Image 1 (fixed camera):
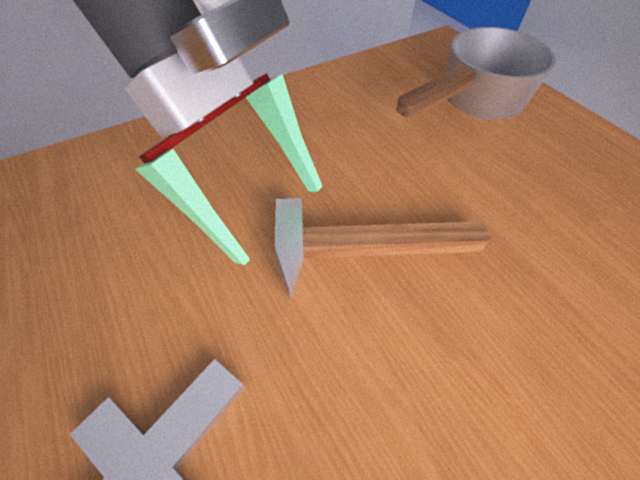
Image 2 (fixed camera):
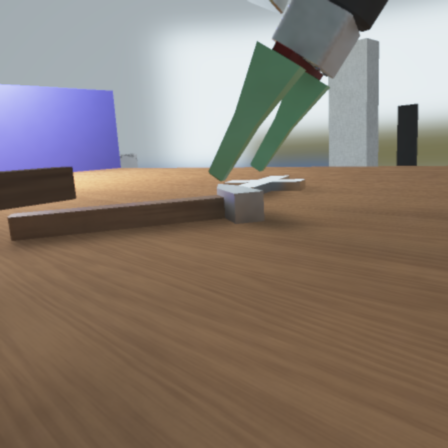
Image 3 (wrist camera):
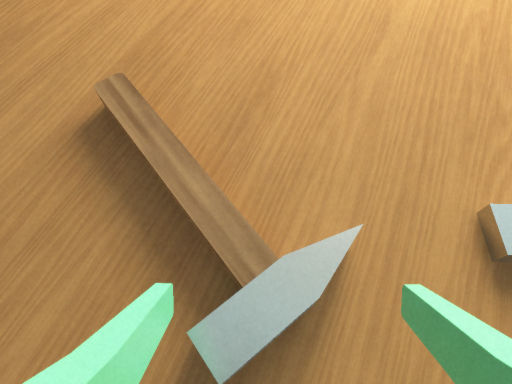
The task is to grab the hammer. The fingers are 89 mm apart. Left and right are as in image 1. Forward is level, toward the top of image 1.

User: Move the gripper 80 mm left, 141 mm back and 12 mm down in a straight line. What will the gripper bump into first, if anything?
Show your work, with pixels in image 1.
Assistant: Path of the gripper's tip: [282, 223] to [143, 408]
Height above the table: 37 mm to 25 mm
Nothing is in the way.
Answer: Nothing
